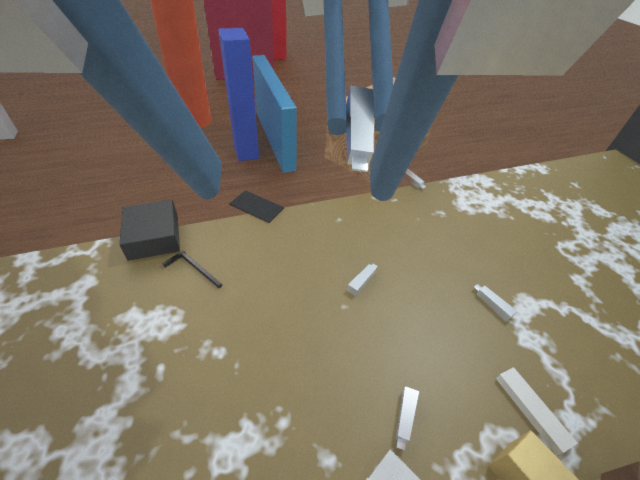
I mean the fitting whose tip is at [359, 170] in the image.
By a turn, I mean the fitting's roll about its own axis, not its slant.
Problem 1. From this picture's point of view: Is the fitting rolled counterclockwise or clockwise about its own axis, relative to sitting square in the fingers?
clockwise
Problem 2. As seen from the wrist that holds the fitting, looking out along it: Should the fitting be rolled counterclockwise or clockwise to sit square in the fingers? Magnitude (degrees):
clockwise, 14°
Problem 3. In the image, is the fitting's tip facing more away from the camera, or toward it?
toward
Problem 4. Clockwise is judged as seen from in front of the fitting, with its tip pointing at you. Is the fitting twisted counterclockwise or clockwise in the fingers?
clockwise
